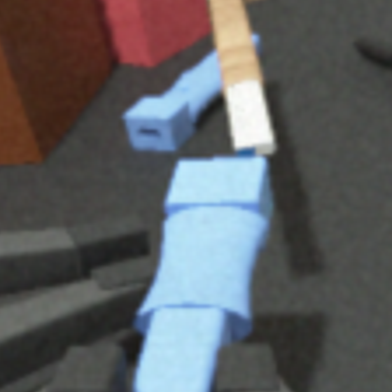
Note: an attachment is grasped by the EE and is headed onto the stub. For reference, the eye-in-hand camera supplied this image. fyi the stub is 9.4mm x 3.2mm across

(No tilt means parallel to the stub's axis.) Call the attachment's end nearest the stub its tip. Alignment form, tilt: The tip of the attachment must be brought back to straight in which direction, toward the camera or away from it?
The tip must be brought back 7° away from the camera.
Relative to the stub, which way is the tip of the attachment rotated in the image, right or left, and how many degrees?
Right, 13 degrees
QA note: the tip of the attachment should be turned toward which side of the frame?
Left
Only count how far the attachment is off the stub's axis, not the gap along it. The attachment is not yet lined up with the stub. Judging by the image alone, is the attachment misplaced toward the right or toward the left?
Toward the left
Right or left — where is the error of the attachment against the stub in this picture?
Left
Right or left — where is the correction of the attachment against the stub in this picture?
Right
